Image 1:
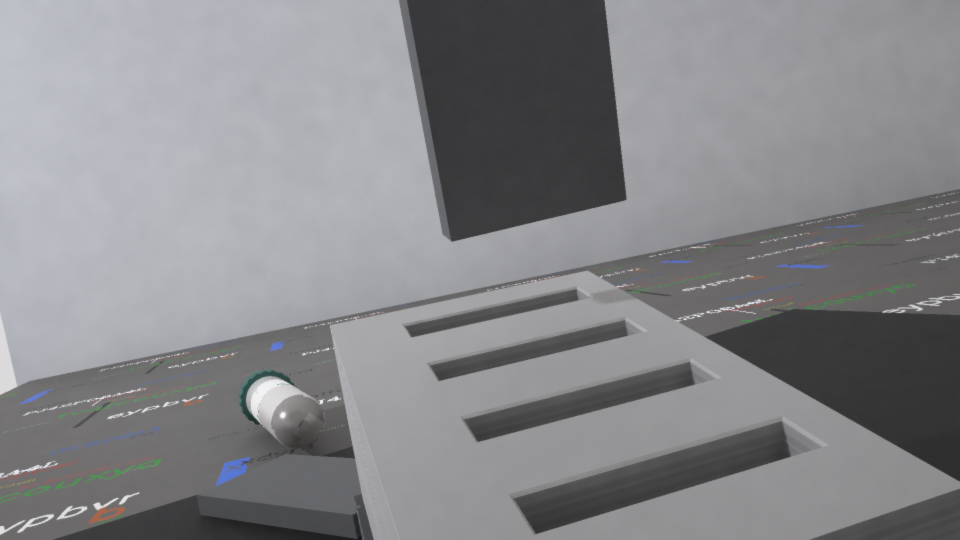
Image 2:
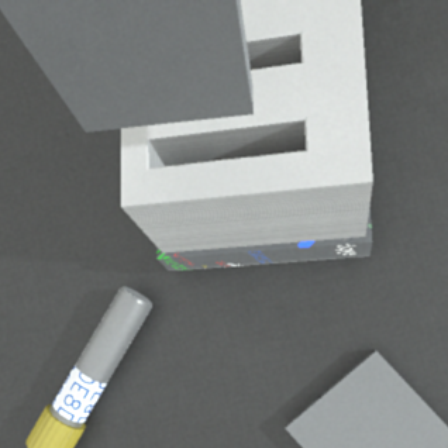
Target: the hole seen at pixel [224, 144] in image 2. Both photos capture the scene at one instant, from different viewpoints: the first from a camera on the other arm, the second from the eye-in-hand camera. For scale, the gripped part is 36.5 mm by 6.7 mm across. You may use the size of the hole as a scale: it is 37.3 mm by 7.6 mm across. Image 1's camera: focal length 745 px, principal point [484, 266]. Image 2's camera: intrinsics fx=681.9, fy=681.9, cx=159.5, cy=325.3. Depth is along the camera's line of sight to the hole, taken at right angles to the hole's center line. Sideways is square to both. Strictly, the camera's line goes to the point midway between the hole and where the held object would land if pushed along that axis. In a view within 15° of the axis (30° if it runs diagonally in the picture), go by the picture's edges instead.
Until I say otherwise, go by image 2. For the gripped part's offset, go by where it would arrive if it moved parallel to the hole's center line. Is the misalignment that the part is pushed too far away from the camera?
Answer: Yes
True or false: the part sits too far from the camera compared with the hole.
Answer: True
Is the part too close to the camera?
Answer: No.
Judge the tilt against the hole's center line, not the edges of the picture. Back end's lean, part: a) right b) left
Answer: a
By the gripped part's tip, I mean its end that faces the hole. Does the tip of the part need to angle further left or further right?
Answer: Further right
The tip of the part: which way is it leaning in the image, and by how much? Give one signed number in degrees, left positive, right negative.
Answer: 2°
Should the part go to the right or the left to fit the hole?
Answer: It should go to the right.
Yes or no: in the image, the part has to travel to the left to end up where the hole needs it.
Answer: No
